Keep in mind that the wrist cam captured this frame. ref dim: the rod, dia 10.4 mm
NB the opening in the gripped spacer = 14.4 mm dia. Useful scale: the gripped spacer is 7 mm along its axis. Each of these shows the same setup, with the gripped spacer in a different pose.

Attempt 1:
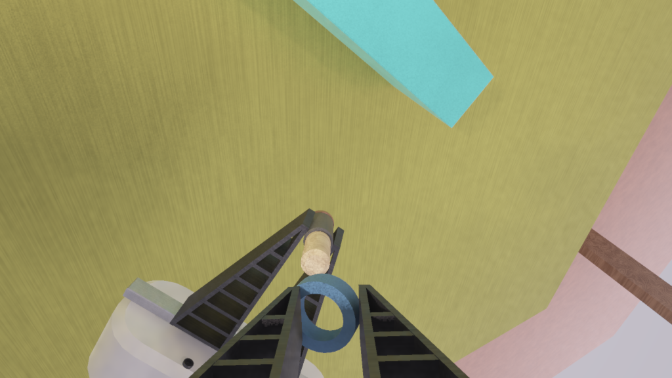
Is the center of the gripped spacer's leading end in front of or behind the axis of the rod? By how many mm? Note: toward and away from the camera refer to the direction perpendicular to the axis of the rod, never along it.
Behind, 2.5 mm
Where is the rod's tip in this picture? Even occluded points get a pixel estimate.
[315, 264]
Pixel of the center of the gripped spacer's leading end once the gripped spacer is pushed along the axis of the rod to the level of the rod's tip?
[328, 272]
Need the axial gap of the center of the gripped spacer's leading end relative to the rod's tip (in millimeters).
28.1 mm

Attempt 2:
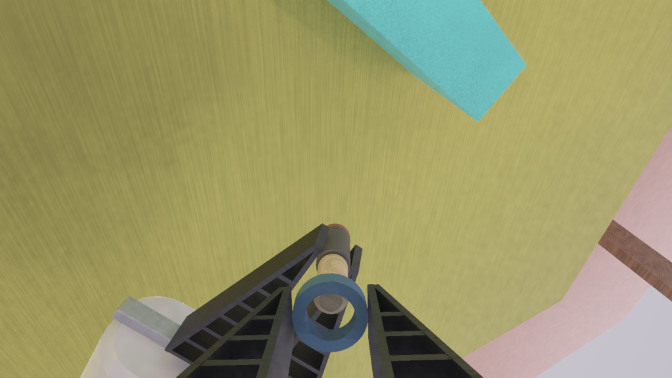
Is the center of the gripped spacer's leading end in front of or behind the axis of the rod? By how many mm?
Behind, 1.7 mm
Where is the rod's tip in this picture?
[330, 300]
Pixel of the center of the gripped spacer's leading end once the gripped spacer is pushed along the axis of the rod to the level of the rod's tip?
[330, 306]
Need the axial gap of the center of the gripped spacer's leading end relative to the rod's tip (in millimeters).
0.6 mm

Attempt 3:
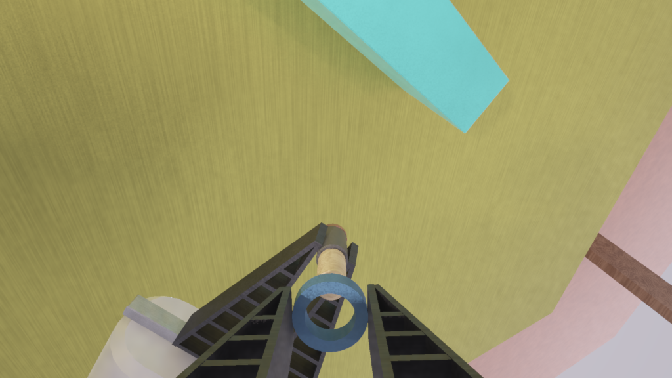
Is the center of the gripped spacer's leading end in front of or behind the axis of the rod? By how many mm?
0.0 mm
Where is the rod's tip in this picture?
[331, 287]
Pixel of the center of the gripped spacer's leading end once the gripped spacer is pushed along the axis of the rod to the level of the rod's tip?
[331, 287]
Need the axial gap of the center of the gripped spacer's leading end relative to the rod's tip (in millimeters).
14.4 mm

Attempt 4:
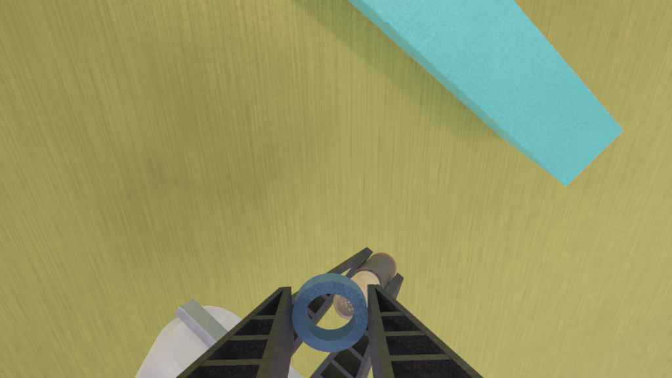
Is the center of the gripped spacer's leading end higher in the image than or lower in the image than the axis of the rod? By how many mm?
Higher, 0.3 mm
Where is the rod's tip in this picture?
[348, 304]
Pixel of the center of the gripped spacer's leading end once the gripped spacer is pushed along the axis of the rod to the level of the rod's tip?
[334, 302]
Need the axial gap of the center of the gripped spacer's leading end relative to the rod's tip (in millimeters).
4.4 mm

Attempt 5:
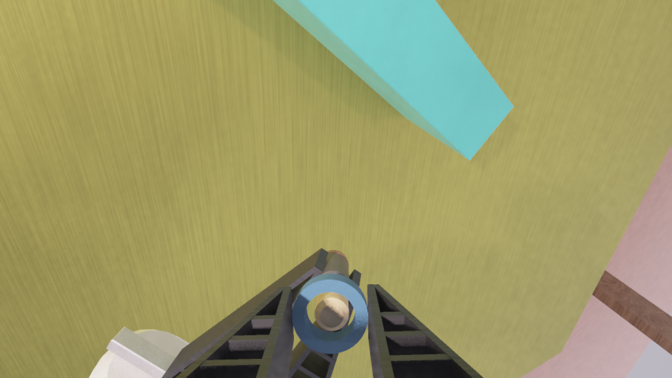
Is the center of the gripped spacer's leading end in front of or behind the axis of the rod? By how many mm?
In front, 2.6 mm
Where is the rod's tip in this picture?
[331, 316]
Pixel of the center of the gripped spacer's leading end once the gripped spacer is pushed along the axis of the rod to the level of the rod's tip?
[331, 308]
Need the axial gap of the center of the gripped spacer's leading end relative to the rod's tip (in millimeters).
0.6 mm

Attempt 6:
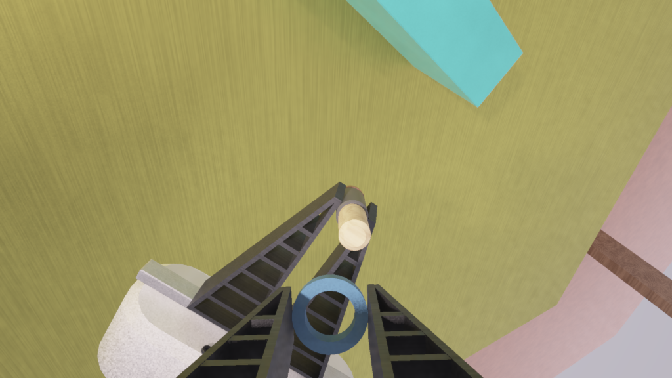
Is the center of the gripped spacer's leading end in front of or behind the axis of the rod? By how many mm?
Behind, 18.2 mm
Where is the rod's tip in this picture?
[354, 236]
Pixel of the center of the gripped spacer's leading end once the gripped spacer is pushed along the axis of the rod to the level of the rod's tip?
[331, 291]
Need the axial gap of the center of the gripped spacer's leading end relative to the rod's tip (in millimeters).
14.2 mm

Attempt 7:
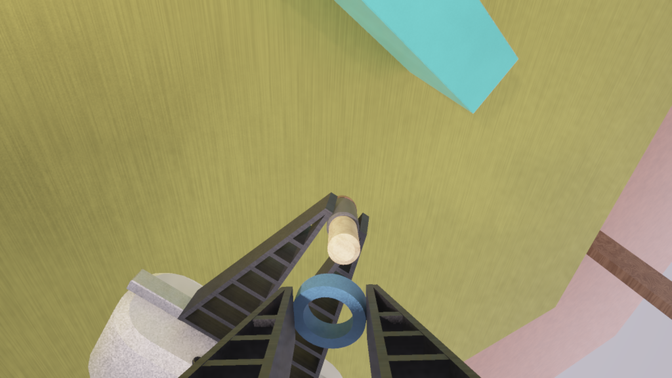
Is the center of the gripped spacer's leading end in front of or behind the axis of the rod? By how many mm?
Behind, 12.4 mm
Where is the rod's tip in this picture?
[343, 250]
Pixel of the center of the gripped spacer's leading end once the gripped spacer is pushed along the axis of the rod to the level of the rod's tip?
[332, 287]
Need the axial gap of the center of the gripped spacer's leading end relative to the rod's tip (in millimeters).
11.9 mm

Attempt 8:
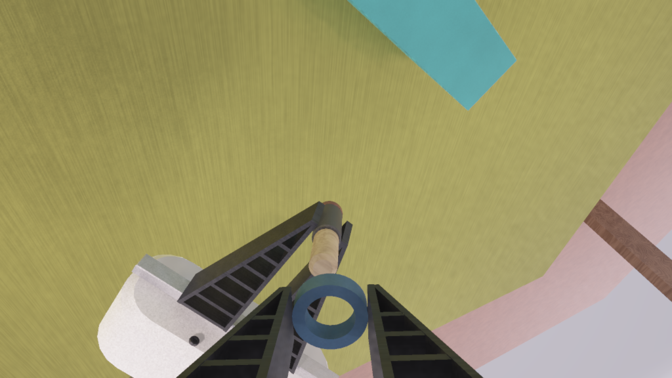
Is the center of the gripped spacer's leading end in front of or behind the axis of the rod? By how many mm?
In front, 3.3 mm
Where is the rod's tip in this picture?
[322, 268]
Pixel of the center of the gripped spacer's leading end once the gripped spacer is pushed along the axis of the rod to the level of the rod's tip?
[333, 261]
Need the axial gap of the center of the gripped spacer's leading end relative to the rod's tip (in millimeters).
28.6 mm
